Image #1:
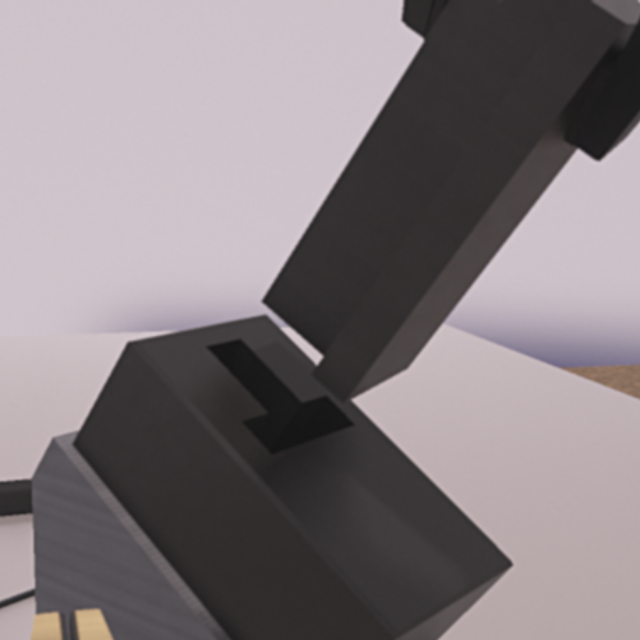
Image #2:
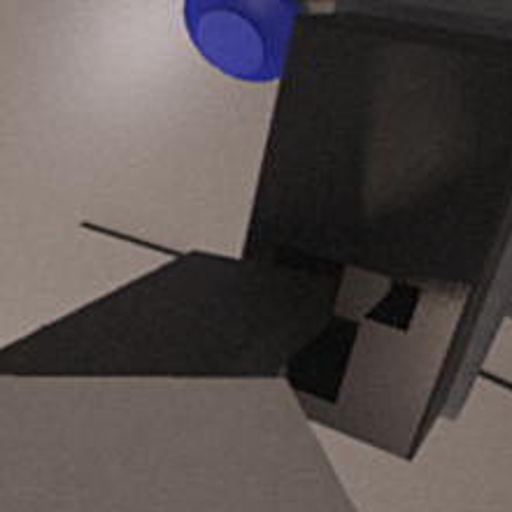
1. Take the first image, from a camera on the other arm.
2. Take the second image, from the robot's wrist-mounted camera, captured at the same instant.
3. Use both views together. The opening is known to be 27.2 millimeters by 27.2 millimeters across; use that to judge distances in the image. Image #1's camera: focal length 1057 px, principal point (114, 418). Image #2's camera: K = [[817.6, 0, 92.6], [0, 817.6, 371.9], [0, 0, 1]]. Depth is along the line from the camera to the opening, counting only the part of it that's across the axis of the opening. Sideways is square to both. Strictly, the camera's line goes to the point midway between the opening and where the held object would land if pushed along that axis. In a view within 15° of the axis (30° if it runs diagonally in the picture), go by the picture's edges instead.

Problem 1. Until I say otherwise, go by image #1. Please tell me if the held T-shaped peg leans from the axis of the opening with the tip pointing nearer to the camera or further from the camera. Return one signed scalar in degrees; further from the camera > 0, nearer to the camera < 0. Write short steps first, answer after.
If it were straight, the held T-shaped peg would be seen about 63° from end-on
It's seen about 63° from end-on
Its tail end leans 63 - 63 = 0°
So: 0
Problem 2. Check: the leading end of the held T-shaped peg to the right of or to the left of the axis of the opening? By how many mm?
3.6 mm right
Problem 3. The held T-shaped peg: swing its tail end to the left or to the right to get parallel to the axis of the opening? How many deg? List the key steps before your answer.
Tip at (325, 340)
50 mm back along its center line: (481, 114)
If it were straight, that would be at (481, 114)
The difference has a component of 0.0 px to the left
At about 6.15 px/mm, that's 0.0 / 6.15 = 0.0 mm
Its tail end leans asin(0.0 / 50) = 0° that way
So: 0 deg
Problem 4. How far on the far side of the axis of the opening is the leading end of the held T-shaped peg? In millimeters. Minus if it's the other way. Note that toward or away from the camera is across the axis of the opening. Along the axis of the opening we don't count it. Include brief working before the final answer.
Image #1: tip at (325, 340), opening at (268, 389)
Image #2: tip at (253, 333), opening at (326, 332)
Let g be the gap along the axis, d the offset away from image #1's camera, and s the offset to the right in image #1
s ≈ 3.6 mm
In image #1 it looks 13.8 mm out along the axis: 0.86 g + 0.52 d - 0.01 s = 13.8
In image #2 it looks -8.8 mm across the axis (down is positive): -0.62 d - 0.78 s = -8.8
Solving: g = 10.2 mm, d = 9.7 mm
So: +9.7
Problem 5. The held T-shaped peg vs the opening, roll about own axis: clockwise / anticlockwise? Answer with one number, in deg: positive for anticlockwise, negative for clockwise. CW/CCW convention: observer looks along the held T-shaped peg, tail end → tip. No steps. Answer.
+7
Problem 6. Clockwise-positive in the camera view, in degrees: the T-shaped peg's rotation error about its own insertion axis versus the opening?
-7°
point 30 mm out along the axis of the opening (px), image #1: (351, 266)
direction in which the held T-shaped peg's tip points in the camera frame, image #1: [-0.39, 0.70, 0.60]
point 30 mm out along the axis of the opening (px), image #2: (263, 391)
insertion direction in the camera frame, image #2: [0.55, -0.35, 0.76]
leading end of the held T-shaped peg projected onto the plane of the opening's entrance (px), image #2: (275, 316)
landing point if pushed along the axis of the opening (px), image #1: (297, 379)
